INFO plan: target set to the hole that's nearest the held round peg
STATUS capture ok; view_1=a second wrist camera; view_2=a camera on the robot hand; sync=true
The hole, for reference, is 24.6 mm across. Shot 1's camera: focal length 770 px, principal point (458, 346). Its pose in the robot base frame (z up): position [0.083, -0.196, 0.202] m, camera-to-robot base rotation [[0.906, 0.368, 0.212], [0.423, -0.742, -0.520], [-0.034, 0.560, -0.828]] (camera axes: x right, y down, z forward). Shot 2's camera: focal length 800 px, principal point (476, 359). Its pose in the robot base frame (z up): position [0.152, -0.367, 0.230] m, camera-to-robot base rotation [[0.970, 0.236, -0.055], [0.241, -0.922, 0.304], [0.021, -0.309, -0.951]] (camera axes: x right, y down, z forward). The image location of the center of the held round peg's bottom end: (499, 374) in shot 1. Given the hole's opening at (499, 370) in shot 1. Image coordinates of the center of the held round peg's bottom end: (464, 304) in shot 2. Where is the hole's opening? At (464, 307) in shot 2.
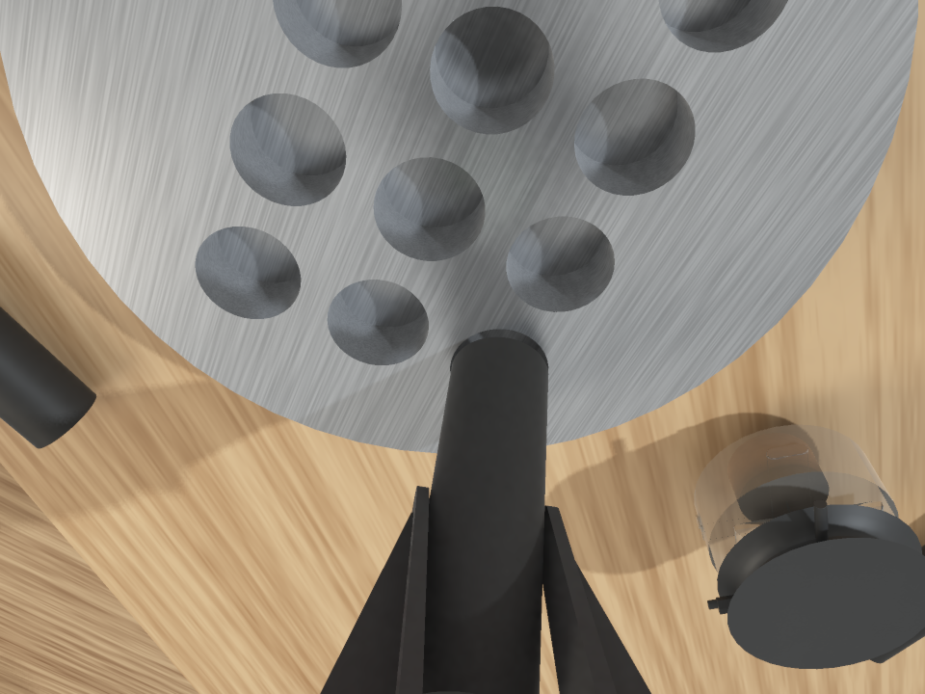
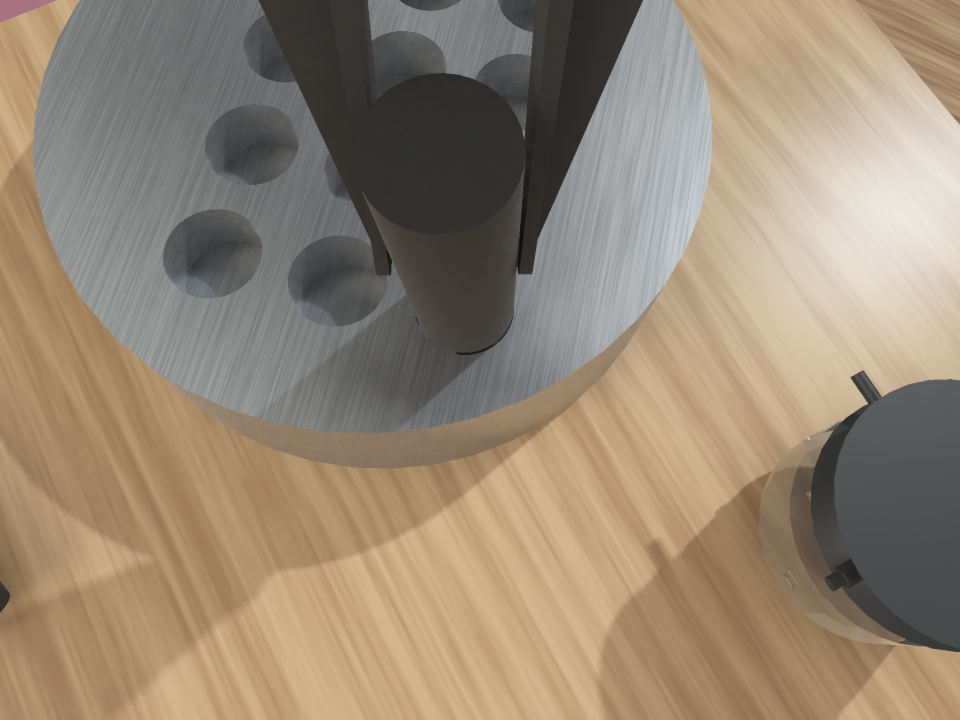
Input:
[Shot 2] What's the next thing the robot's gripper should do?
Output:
Tilt the held round peg's tail end 3 degrees right and 8 degrees to the far side, pivoting on its tip. Then slide it straight in.
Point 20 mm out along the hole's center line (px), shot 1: (500, 421)
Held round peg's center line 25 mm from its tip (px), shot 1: (492, 450)
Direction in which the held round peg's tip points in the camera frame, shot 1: [0.11, -0.65, 0.75]
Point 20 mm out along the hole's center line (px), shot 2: (465, 274)
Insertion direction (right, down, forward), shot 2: [-0.02, 0.31, 0.95]
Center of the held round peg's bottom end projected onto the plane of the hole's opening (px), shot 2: (464, 307)
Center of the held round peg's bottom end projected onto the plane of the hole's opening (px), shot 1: (499, 369)
